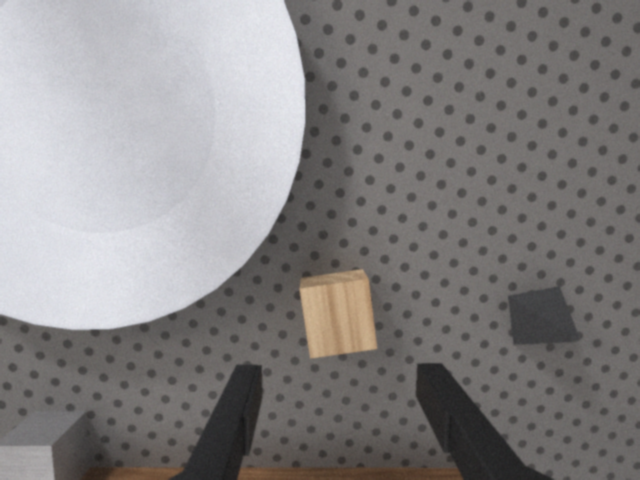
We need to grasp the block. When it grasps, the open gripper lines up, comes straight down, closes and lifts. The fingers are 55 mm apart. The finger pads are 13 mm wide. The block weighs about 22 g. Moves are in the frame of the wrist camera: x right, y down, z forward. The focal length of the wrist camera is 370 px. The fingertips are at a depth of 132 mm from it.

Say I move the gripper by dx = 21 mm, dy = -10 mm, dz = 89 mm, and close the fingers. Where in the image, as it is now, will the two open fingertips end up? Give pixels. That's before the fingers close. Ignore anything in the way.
(320, 307) and (412, 307)

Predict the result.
A finger hits the block on the way in.

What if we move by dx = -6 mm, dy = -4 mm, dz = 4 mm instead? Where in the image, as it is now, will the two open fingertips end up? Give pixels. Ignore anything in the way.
(248, 367) and (397, 366)
